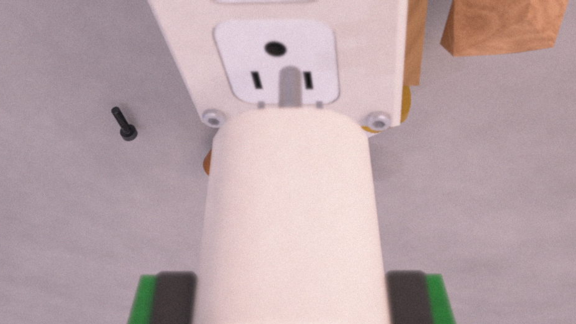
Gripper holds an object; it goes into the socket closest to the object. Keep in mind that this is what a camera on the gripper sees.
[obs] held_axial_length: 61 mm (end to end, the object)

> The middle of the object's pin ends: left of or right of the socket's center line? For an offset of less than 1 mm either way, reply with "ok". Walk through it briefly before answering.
Tip at (290,93), socket at (279,66)
Gap along the axis ≈ 11.5 mm
Pushed straight in, it lands at (295,53)
Its miss has a component of 14.5 px right
Scale that way ≈ 4.33 px/mm
Offset = 14.5 / 4.33 = 3.3 mm
Answer: right
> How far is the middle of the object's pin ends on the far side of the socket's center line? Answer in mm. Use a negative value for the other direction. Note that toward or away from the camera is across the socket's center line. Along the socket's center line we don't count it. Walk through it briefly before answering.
Tip at (290,93), socket at (279,66)
Gap along the axis ≈ 11.5 mm
Pushed straight in, it lands at (295,53)
Its miss has a component of 15.6 px closer to the camera
Scale that way ≈ 2.88 px/mm
Offset = 15.6 / 2.88 = 5.4 mm
Answer: -5.4
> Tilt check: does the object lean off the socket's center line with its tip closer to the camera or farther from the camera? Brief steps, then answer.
If it were straight, the object would be seen about 52° from end-on
It's seen about 44° from end-on
Its tail end leans 52 - 44 = 8° closer to the camera, so its tip points farther from the camera
Answer: farther
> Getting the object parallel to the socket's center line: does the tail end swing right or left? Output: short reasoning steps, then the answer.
Tip at (290,93)
50 mm back along its center line: (291,310)
If it were straight, that would be at (257,323)
The difference has a component of 29.5 px right
At about 6.0 px/mm, that's 29.5 / 6.0 = 4.9 mm
Its tail end leans asin(4.9 / 50) = 6° that way, so its tip points left
Answer: left
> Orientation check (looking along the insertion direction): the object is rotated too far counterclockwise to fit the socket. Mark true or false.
False
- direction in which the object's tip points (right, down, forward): [0.00, -0.78, 0.63]
